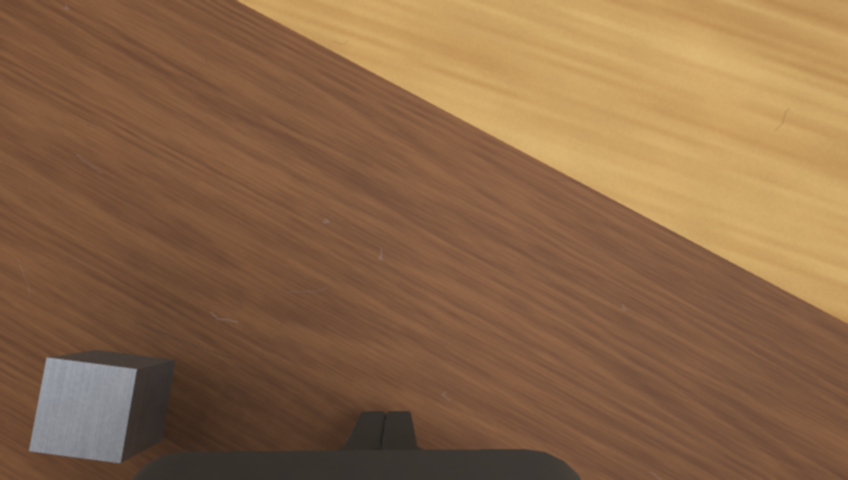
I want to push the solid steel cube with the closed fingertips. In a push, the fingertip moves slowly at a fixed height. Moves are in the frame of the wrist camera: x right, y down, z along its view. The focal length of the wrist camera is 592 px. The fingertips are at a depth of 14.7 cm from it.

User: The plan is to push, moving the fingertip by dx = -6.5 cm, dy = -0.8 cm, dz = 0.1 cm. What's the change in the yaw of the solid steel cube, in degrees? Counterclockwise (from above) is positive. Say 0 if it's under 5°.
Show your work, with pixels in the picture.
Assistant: The push goes from (386, 440) to (127, 406).
In the picture, it goes mostly left.
The center of mass is at (107, 401). Projected to the push's height, it's at (103, 403).
The push's line passes through the center of mass.
Pushing left, through the center of mass, slides it with almost no turn.
Answer: 0
